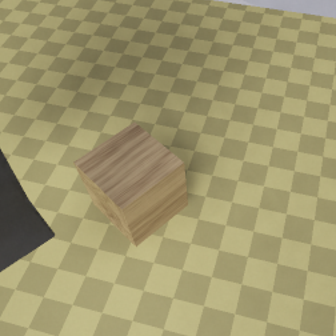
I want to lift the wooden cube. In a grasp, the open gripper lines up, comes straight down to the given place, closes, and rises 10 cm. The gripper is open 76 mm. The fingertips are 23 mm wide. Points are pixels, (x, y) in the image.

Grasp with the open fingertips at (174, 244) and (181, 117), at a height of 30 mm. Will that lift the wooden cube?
No
